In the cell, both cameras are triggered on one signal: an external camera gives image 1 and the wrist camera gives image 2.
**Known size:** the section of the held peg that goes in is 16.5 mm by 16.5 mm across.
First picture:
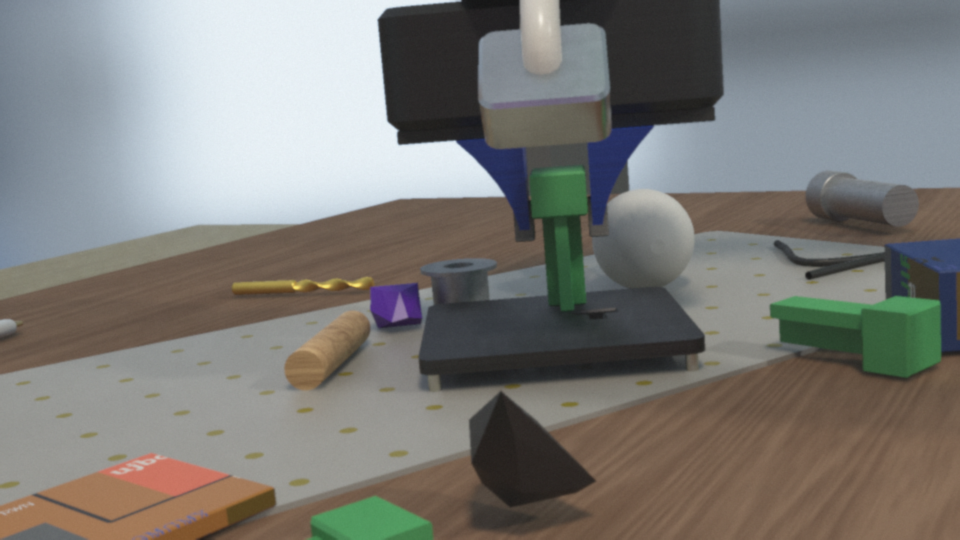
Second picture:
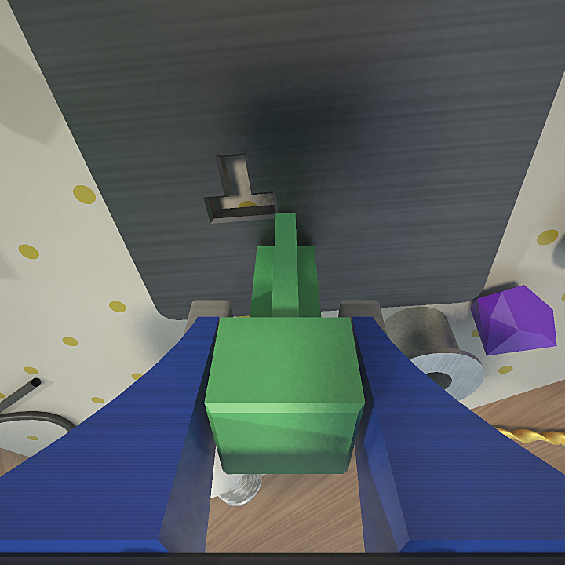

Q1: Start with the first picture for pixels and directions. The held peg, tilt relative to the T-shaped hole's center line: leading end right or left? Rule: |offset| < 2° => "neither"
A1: neither

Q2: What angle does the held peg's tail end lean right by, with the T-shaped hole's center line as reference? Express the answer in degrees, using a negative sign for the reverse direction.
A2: 0

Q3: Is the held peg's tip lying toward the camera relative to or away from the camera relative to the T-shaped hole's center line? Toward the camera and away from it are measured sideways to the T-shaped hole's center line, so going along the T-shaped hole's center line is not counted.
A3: away

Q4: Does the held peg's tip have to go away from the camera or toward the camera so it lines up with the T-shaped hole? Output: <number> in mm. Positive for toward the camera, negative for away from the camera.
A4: 14.8

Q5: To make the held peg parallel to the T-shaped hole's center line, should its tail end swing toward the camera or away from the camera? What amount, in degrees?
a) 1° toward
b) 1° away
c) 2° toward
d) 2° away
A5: d

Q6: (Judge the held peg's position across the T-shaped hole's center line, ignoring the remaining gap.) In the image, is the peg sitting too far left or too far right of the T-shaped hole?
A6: Left

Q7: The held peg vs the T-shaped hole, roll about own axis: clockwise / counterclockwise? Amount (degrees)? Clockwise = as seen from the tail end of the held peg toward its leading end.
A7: 5° clockwise

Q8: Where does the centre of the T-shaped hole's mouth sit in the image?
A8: [596, 314]

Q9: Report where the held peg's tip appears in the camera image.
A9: [567, 307]

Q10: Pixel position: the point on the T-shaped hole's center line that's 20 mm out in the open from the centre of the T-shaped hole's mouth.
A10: [593, 267]

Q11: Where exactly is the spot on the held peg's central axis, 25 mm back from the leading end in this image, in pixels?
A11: [563, 251]

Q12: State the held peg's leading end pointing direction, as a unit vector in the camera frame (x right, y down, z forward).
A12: [0.09, 0.97, 0.21]

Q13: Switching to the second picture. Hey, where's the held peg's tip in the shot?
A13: [285, 236]

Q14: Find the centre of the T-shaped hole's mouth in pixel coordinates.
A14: [238, 189]

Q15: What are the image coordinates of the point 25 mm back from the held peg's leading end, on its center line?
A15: [285, 296]

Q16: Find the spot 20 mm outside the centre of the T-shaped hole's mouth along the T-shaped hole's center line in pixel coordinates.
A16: [229, 235]

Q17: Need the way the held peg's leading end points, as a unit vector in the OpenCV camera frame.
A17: [0.00, -0.66, 0.75]

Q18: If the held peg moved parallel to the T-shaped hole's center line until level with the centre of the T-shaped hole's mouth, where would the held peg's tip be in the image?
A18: [285, 236]

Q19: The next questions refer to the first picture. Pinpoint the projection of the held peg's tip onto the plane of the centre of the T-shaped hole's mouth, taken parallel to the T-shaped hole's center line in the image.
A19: [567, 308]

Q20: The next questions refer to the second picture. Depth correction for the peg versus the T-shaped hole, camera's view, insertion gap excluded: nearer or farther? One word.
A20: nearer

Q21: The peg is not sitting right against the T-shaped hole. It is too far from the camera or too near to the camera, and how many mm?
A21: Too far from the camera, by 13.1 mm.
